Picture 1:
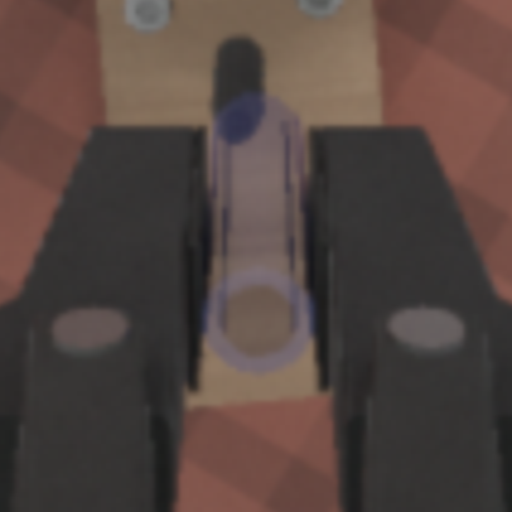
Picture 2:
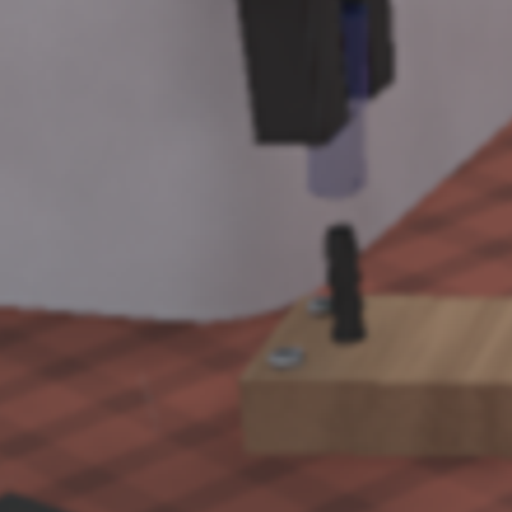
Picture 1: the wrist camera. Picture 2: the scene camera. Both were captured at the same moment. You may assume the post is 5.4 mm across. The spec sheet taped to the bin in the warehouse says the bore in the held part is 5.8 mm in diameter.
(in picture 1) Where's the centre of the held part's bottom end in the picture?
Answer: (257, 135)
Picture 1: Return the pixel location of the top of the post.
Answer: (237, 122)
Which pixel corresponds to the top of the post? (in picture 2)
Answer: (339, 229)
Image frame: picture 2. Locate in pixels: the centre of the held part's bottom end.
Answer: (335, 188)
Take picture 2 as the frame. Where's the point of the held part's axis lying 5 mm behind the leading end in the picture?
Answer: (336, 155)
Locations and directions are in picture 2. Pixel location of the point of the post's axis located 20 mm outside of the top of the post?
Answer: (327, 96)
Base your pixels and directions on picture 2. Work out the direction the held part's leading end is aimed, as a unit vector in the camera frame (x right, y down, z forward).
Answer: [-0.05, 0.98, 0.21]
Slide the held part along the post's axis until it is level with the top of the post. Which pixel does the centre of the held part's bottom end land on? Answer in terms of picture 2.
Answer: (338, 223)
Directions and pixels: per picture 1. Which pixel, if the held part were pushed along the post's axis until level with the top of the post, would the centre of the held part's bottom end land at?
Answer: (257, 112)
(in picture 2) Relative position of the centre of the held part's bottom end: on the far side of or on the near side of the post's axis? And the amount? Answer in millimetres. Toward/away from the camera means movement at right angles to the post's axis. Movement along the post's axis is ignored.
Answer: 2 mm to the far side
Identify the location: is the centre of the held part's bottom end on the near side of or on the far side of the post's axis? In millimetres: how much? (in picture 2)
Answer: 2 mm to the far side
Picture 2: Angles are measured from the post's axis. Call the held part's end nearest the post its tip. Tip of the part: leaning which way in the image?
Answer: Left
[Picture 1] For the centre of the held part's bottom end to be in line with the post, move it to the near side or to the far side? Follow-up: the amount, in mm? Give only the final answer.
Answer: 1 mm to the far side
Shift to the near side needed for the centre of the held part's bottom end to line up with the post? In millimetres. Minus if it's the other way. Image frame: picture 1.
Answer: -1
